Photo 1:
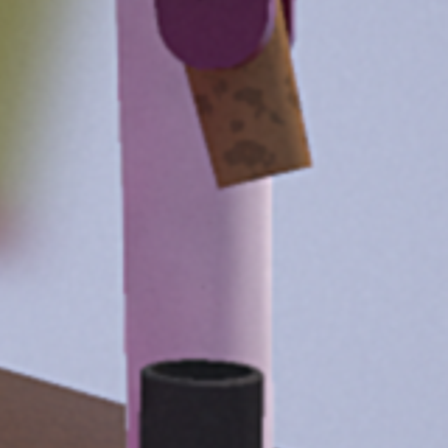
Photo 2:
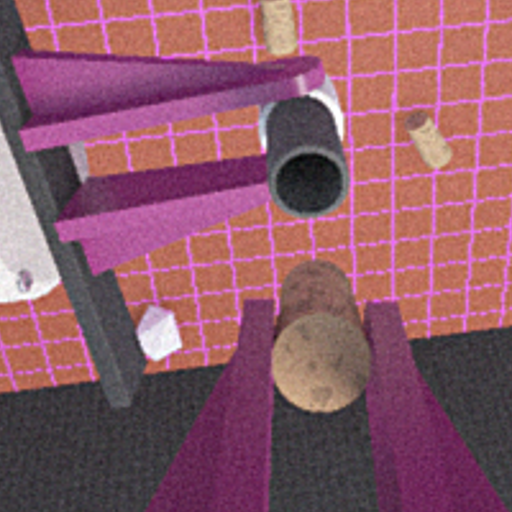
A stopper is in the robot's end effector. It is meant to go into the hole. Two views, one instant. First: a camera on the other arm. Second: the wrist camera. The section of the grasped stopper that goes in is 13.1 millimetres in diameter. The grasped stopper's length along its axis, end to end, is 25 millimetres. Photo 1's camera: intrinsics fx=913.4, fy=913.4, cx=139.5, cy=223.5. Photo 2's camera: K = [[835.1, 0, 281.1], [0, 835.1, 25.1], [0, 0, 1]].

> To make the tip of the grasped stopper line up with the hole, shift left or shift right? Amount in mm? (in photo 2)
1.5 mm right
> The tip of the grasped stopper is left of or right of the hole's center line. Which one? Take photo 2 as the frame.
left
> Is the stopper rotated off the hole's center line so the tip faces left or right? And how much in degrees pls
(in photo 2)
1° right
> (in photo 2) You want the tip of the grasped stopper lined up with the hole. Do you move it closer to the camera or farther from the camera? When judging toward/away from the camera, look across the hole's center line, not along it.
closer
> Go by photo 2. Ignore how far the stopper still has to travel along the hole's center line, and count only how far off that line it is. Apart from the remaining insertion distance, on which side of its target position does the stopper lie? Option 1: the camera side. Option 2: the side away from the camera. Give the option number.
2
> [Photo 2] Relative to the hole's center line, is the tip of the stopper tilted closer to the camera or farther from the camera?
farther
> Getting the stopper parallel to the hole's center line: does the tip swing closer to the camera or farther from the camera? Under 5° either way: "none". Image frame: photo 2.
closer
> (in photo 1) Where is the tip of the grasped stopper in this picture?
[265, 178]
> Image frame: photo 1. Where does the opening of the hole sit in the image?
[202, 369]
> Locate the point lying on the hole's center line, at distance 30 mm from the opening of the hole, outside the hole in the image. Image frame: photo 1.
[206, 138]
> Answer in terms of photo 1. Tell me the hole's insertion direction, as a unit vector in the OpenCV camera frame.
[-0.02, 1.00, 0.04]
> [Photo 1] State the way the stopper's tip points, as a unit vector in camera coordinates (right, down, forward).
[0.23, 0.97, 0.02]
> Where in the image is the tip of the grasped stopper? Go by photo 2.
[316, 294]
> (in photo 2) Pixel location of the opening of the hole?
[309, 183]
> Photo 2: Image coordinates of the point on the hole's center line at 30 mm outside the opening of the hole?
[322, 271]
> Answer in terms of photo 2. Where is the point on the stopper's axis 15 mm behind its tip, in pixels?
[319, 331]
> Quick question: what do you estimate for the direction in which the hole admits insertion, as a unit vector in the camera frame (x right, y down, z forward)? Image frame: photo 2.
[-0.04, -0.29, 0.96]
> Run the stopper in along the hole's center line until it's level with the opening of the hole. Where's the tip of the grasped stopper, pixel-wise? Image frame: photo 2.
[306, 218]
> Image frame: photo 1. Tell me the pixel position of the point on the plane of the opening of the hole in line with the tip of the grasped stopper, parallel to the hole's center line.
[261, 374]
